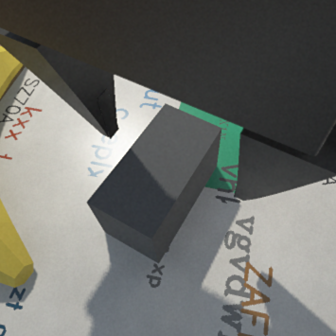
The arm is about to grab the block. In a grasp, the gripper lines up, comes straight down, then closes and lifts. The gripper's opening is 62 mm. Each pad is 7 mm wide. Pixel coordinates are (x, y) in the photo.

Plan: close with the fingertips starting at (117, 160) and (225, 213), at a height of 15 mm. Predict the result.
It's held firmly, and lifts cleanly.
